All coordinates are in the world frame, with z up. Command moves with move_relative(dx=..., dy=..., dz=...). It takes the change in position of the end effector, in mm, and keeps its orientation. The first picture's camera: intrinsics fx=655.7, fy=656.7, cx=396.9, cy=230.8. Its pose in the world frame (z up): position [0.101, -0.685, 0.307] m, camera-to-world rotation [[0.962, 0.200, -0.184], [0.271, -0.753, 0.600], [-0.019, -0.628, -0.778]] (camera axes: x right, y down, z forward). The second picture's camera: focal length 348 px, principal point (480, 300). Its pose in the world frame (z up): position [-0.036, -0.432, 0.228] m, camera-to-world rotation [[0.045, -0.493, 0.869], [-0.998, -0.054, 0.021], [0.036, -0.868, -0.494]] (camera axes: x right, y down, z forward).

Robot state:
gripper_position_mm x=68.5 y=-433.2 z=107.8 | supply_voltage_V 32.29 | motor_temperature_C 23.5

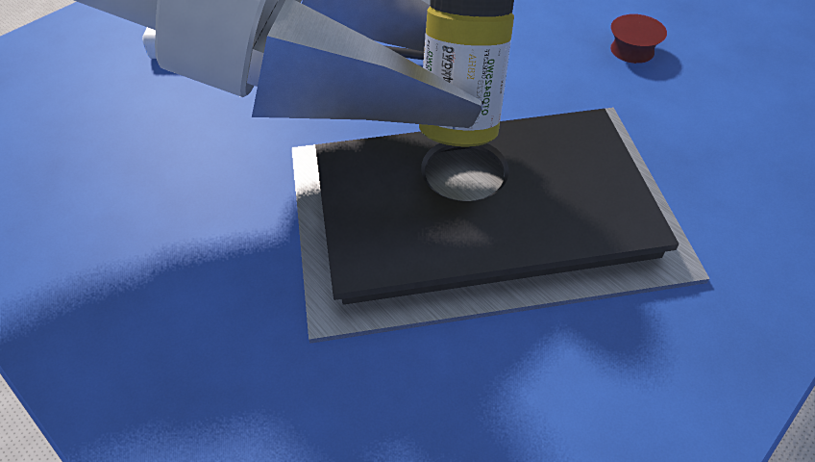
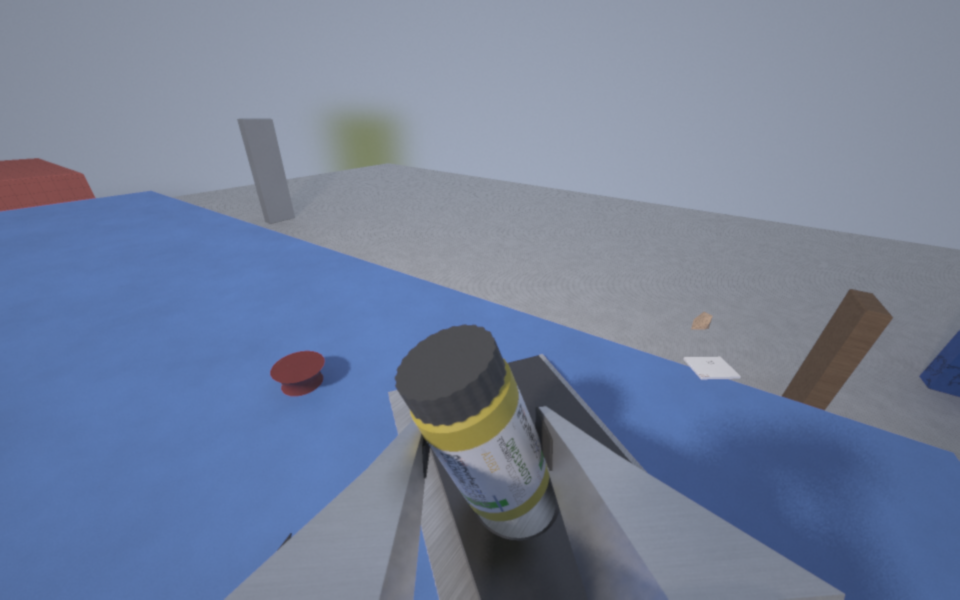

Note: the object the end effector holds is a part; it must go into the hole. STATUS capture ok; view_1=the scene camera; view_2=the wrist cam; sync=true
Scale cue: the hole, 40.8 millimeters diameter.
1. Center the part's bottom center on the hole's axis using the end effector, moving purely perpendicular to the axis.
move_relative(dx=5.7, dy=-5.0, dz=0.0)

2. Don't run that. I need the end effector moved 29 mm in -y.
move_relative(dx=0.0, dy=-29.0, dz=0.0)
